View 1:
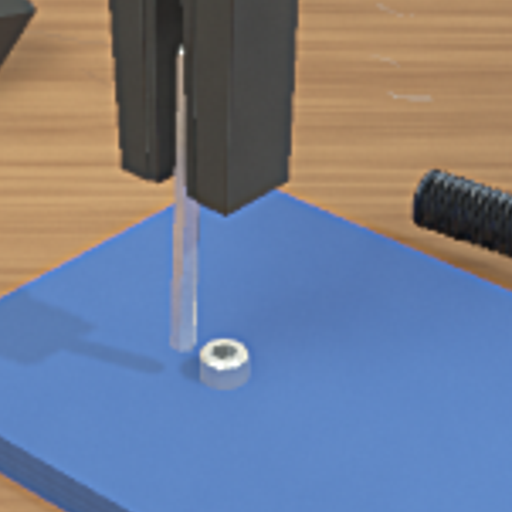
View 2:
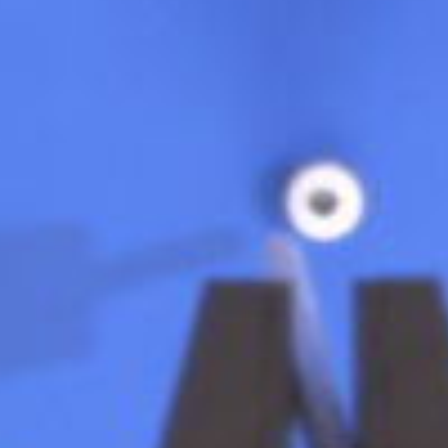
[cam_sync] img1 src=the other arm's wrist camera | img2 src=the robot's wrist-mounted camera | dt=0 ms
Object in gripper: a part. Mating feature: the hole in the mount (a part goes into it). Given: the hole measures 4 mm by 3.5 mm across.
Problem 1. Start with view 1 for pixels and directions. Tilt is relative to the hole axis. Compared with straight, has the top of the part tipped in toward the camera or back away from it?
It has tipped 6 degrees in toward the camera.
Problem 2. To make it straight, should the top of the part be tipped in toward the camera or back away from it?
It should be tipped 6 degrees back away from the camera.
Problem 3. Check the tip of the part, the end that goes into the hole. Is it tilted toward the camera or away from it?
Away from it
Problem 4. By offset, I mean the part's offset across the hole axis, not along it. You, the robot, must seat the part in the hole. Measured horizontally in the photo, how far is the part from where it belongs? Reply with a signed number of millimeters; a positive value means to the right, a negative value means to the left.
-5.8 mm
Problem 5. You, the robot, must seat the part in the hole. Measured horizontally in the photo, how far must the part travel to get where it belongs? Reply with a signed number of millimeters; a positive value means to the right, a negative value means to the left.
+5.8 mm
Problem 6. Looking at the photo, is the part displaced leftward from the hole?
Yes
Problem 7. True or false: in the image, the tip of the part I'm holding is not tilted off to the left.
False
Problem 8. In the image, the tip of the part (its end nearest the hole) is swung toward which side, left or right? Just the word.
left
